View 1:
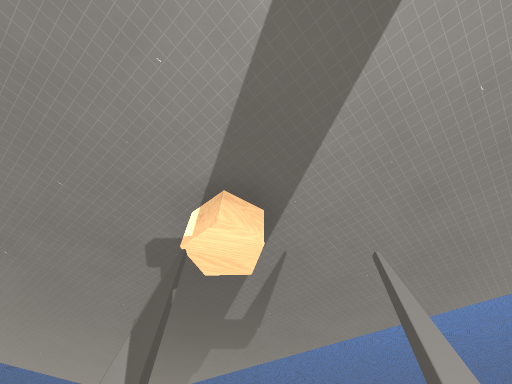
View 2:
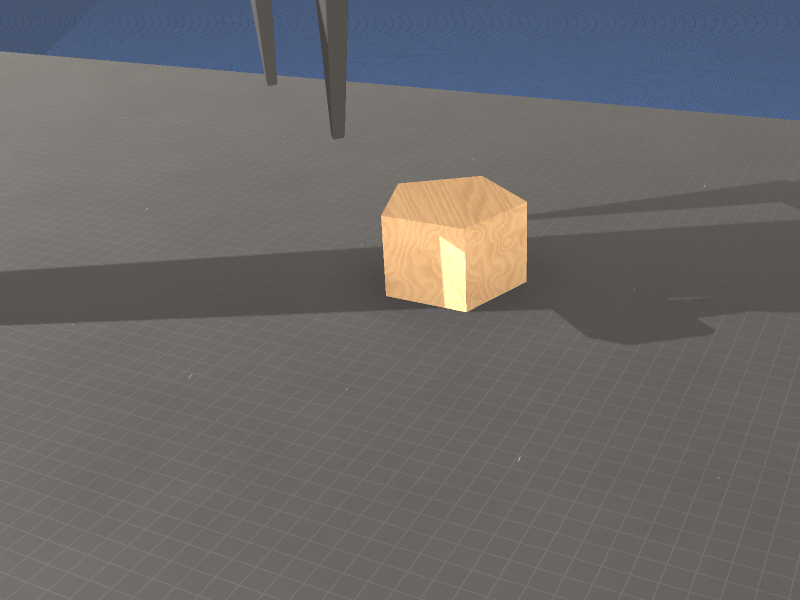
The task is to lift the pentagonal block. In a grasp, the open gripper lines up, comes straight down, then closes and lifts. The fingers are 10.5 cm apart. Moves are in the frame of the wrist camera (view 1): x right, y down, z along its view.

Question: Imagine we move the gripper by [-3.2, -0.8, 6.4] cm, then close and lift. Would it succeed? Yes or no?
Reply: No

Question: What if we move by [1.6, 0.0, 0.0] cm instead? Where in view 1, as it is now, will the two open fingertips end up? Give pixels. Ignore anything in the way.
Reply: [213, 251] and [401, 253]
